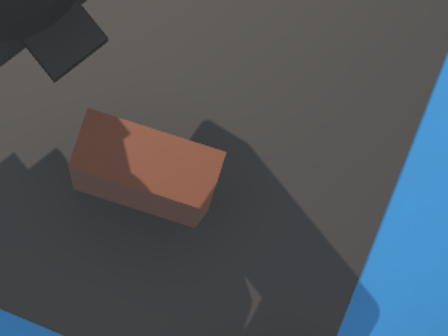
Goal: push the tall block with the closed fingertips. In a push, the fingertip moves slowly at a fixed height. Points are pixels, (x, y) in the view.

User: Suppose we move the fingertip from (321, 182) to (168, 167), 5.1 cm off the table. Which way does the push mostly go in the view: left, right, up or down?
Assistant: left

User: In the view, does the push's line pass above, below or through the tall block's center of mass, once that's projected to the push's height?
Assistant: Through it

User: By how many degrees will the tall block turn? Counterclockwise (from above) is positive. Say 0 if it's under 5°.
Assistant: 0
